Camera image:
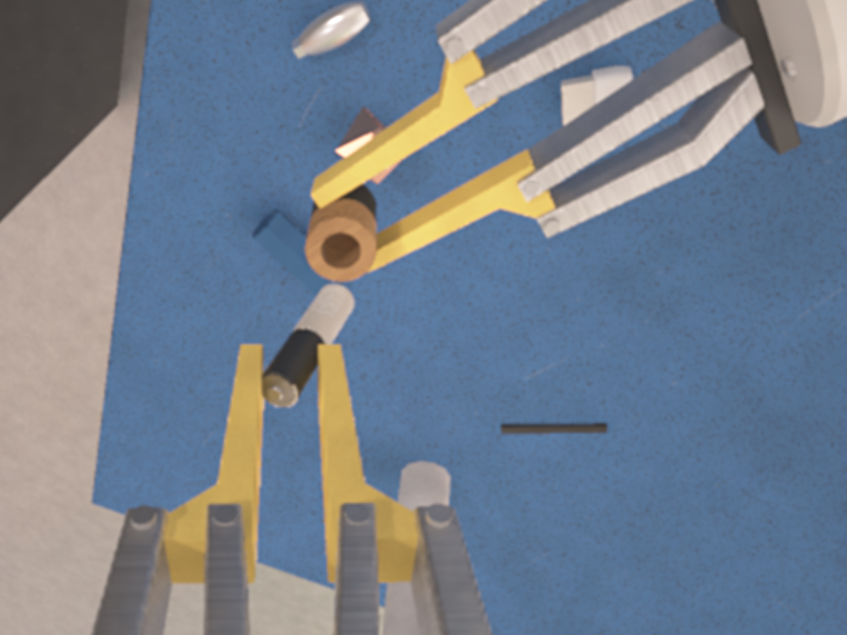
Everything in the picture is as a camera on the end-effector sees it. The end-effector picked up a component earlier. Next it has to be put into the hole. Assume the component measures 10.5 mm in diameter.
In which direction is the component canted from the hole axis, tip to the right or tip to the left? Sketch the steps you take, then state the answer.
Tip at (336, 299)
30 mm back along its center line: (298, 358)
If it were straight, that would be at (331, 362)
The difference has a component of 33.4 px to the left
At about 3.94 px/mm, that's 33.4 / 3.94 = 8.5 mm
Its rear end leans asin(8.5 / 30) = 16° that way, so its tip points to the right
Final answer: right
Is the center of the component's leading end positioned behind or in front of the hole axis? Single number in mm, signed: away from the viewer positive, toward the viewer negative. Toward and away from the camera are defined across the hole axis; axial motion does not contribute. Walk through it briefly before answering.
Tip at (336, 299), hole at (340, 251)
Gap along the axis ≈ 25.3 mm
Pushed straight in, it lands at (340, 257)
Its miss has a component of 6.0 px away from the viewer
Scale that way ≈ 2.84 px/mm
Offset = 6.0 / 2.84 = 2.1 mm
Final answer: 2.1
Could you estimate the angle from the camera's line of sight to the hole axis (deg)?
28°
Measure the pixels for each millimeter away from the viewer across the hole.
2.9
